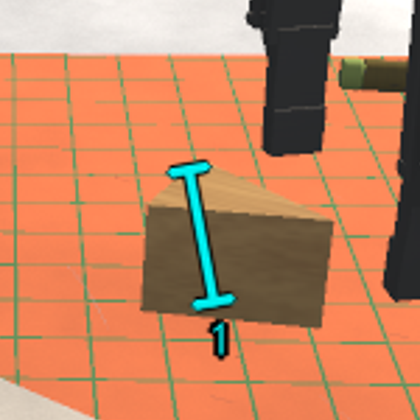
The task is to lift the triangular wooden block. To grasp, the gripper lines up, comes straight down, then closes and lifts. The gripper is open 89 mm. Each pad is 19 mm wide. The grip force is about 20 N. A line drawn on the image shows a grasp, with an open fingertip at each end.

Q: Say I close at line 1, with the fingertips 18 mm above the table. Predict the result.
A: It's held firmly, and lifts cleanly.
